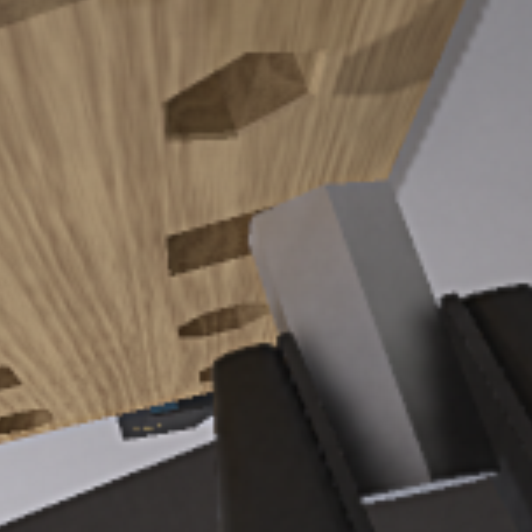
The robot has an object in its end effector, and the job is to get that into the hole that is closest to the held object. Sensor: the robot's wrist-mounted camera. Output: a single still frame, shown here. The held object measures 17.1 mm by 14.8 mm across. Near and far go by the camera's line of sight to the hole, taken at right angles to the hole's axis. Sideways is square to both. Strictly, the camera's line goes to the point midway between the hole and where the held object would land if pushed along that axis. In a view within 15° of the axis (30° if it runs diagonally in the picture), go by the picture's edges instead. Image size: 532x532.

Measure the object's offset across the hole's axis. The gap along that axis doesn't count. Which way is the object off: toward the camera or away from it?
Away from the camera, 7 mm.
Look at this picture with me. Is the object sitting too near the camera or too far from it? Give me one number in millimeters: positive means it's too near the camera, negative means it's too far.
-7 mm
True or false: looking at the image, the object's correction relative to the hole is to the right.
False
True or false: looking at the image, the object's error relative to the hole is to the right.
True
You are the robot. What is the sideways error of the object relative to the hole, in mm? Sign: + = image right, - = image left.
+3 mm
